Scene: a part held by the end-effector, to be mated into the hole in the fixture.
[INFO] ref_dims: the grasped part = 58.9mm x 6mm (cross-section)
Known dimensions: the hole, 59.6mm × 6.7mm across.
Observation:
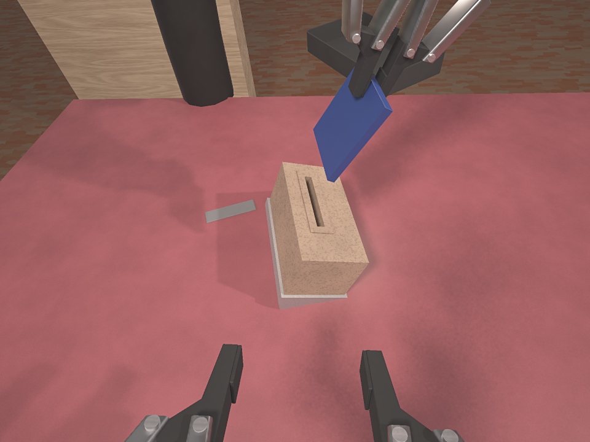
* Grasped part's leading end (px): [322, 154]
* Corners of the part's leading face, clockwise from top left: [312, 129], [319, 131], [334, 182], [327, 180]
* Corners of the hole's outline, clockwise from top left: [304, 176], [311, 176], [324, 226], [317, 226]
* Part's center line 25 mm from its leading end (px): [341, 129]
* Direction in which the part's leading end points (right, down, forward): [-0.47, 0.59, 0.65]
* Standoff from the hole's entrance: 4.6 cm
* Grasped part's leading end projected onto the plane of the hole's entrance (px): [304, 196]
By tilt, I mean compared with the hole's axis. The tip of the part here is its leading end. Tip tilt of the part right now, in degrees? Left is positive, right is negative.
+11°
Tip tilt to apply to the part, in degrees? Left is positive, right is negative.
-11°
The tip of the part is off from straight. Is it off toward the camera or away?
toward
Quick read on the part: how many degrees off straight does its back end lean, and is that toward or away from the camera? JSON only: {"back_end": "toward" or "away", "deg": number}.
{"back_end": "away", "deg": 4}
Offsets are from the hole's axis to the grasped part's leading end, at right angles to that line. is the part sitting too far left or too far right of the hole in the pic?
too far left
